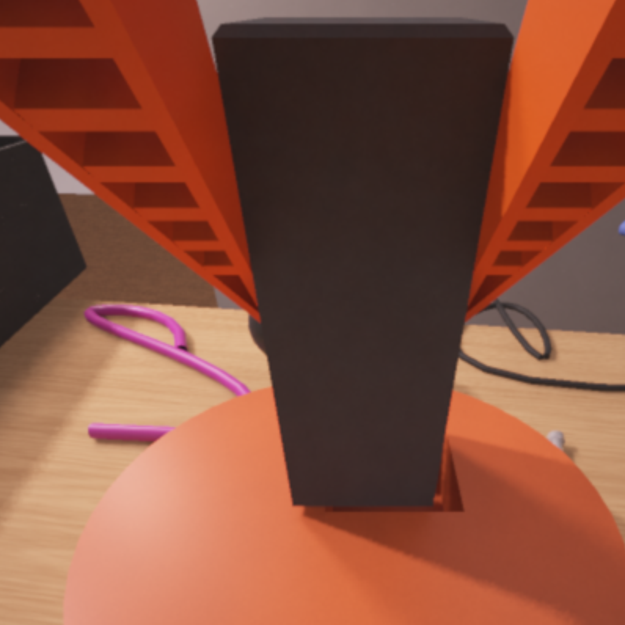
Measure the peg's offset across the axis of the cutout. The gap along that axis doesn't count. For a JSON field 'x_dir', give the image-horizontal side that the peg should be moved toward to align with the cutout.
right
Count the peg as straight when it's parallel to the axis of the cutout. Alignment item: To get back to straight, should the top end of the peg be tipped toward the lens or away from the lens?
The top end should be tipped 3° away from the lens.
